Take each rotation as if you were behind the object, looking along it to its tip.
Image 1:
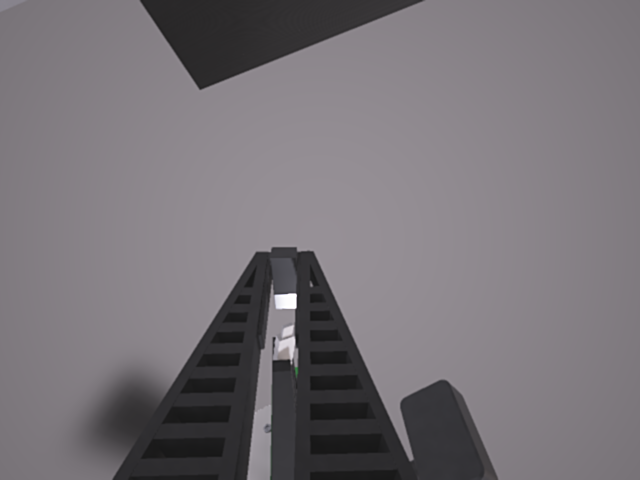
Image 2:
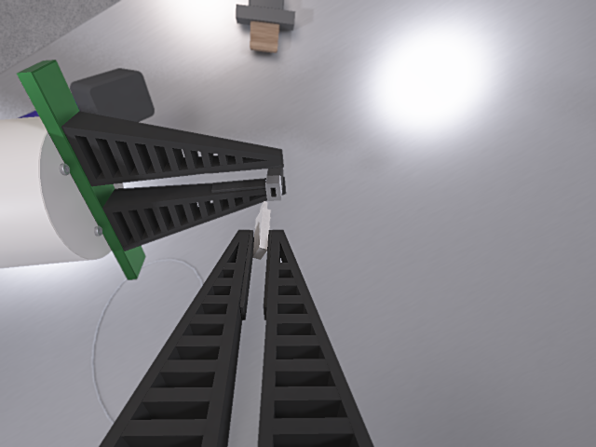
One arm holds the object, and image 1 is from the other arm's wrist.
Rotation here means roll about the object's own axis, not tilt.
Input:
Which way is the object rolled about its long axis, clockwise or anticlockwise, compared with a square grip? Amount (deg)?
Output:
clockwise, 26 degrees

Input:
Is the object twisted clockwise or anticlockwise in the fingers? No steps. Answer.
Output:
clockwise
